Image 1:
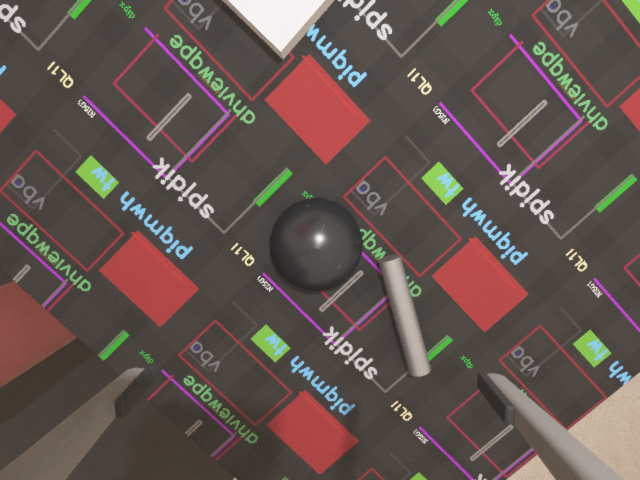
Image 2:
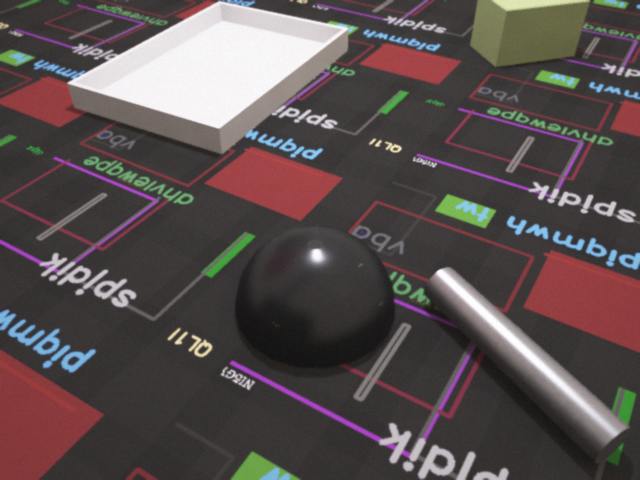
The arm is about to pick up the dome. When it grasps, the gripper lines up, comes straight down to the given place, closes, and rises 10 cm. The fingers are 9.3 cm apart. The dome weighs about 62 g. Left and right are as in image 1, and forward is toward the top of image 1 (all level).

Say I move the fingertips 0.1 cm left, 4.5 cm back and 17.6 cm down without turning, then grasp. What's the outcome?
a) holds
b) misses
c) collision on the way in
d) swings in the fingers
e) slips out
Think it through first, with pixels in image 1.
Open fingertips: (255, 313) and (378, 315)
Their height above the table: 2.3 cm
Way in: clear.
Between the pads: nothing. They close 1.9 cm to the side of it.
Answer: b
